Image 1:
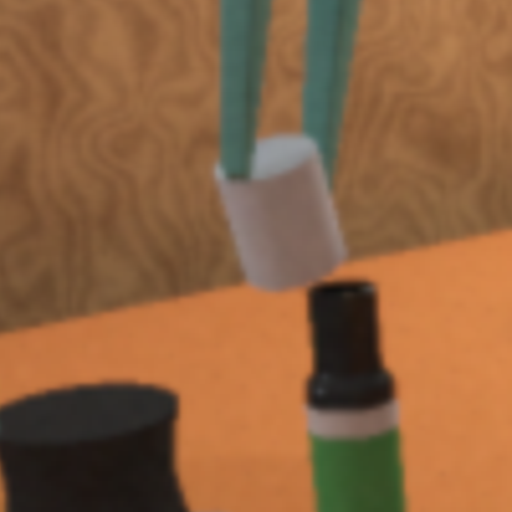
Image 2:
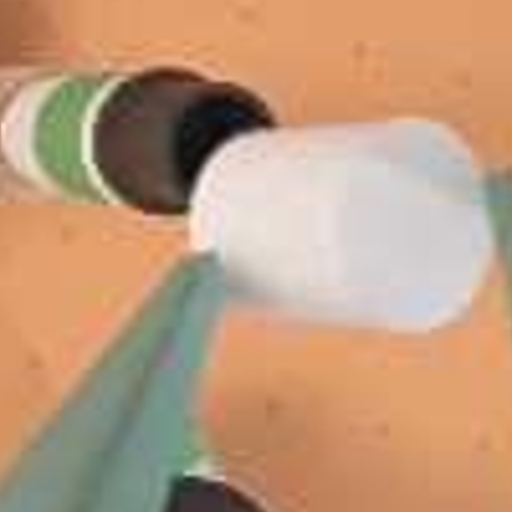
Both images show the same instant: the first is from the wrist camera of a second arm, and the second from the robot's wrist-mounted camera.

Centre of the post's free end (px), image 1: (341, 286)
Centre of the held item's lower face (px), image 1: (296, 266)
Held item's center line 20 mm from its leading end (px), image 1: (268, 168)
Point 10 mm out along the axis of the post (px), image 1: (336, 232)
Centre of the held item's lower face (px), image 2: (266, 224)
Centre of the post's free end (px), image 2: (221, 146)
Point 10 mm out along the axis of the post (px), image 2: (255, 148)
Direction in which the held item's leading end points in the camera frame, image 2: [-0.62, 0.01, 0.78]
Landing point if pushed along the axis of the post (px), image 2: (253, 221)
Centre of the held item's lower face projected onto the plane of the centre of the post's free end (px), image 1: (298, 286)
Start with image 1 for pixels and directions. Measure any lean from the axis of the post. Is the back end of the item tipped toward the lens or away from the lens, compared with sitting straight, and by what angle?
Toward the lens, 14°
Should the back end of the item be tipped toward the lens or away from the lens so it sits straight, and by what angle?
Away from the lens, 14°
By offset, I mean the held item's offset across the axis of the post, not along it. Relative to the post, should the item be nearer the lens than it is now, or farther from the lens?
Nearer
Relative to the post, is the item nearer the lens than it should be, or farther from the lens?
Farther
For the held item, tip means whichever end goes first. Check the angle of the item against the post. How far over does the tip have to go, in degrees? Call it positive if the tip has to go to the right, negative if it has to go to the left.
-10°
